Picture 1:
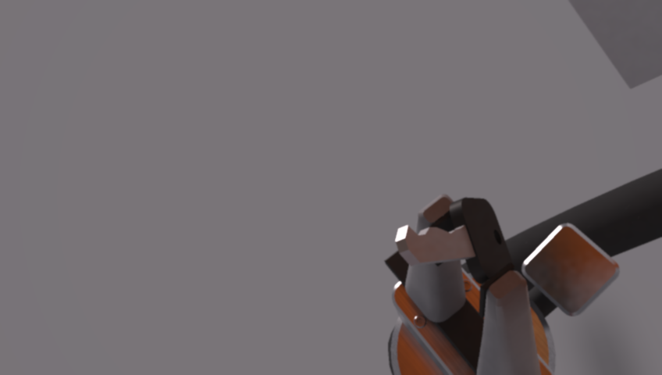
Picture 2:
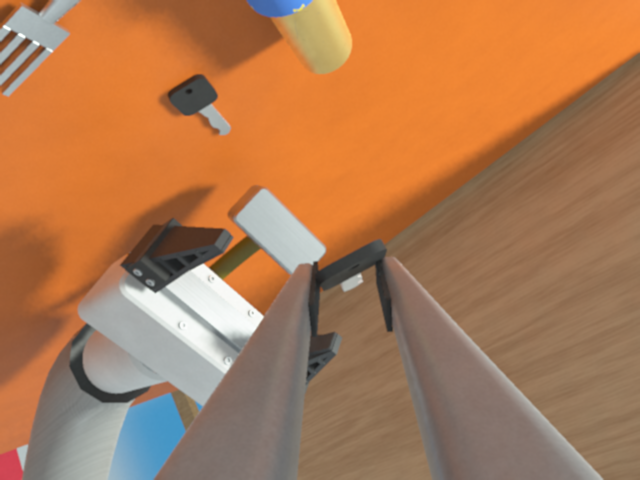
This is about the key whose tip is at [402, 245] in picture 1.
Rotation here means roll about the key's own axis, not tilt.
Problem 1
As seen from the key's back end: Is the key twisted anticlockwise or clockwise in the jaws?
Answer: anticlockwise

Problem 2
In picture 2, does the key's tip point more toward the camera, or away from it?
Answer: away

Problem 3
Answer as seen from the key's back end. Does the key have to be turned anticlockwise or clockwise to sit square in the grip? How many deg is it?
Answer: clockwise, 24 deg

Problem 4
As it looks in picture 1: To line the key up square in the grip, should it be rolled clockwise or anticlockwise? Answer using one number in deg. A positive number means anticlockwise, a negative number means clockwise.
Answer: 24
